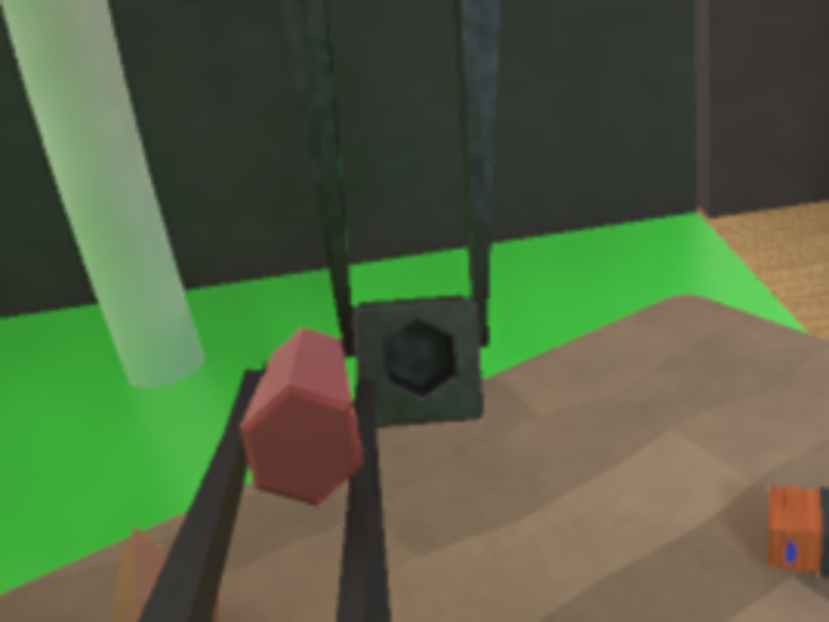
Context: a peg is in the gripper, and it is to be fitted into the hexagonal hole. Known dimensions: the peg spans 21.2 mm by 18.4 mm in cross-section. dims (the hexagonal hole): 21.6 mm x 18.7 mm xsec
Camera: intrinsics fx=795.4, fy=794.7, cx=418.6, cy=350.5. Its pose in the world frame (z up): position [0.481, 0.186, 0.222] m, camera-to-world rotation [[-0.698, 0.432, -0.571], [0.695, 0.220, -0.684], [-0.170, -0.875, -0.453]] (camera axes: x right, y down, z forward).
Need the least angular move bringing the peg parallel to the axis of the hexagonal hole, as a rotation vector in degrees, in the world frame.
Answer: [2, 0, -3]
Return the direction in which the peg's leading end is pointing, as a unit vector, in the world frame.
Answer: [-0.54, -0.79, -0.30]
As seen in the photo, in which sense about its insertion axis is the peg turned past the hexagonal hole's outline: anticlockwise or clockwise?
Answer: anticlockwise
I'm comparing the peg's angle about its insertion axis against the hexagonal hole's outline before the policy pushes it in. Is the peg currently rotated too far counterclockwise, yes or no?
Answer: Yes.
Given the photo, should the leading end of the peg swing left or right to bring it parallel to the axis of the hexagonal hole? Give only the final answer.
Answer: Right
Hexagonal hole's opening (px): (420, 359)
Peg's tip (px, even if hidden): (311, 363)
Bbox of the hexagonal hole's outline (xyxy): [385, 322, 455, 395]
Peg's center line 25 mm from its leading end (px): (309, 379)
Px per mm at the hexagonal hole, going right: 3.6
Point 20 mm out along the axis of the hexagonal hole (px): (425, 369)
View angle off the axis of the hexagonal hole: 8°
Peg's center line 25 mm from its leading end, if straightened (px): (302, 377)
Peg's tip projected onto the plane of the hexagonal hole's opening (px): (311, 363)
